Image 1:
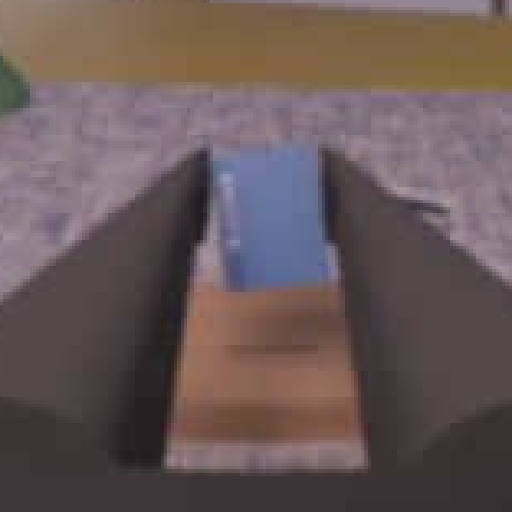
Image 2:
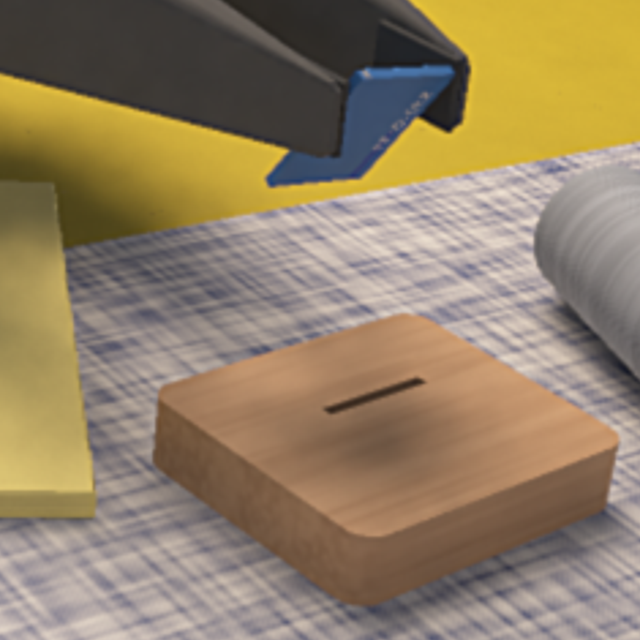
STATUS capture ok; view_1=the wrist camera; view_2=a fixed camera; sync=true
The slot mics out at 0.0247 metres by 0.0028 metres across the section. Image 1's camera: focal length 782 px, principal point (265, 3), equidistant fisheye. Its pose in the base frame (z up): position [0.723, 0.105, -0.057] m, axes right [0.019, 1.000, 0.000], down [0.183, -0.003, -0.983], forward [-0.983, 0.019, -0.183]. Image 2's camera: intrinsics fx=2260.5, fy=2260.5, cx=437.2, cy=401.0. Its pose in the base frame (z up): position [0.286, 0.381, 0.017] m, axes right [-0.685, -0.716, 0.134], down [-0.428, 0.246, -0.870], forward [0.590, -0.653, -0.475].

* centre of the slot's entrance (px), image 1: (274, 349)
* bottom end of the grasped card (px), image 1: (279, 286)
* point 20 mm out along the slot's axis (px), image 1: (274, 288)
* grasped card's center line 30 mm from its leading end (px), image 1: (261, 158)
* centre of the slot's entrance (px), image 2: (375, 395)
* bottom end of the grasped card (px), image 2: (313, 179)
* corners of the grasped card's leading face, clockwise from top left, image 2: (263, 179), (355, 170), (361, 179), (268, 188)
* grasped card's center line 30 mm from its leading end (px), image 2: (401, 79)
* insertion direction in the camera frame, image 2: [-0.13, 0.87, 0.48]
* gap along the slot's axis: 35.0 mm
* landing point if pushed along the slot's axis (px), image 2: (293, 344)
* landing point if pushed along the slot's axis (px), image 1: (278, 403)

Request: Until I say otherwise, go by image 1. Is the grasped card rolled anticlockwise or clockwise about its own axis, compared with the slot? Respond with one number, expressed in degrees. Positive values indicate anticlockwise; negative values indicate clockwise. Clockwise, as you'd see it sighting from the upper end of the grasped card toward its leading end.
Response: -1

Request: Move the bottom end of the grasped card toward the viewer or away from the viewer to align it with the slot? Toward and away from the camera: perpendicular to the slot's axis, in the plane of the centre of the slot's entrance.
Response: away

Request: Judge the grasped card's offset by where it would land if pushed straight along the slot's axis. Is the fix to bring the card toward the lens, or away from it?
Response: Away from the lens, 23.5 mm.

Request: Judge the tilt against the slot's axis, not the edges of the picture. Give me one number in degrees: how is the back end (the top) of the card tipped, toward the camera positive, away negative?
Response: -32°

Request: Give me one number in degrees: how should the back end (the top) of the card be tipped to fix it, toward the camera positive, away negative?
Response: +32°

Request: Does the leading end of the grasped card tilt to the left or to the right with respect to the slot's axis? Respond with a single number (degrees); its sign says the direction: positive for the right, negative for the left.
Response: 8

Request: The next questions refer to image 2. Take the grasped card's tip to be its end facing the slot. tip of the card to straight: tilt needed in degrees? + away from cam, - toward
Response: -19°
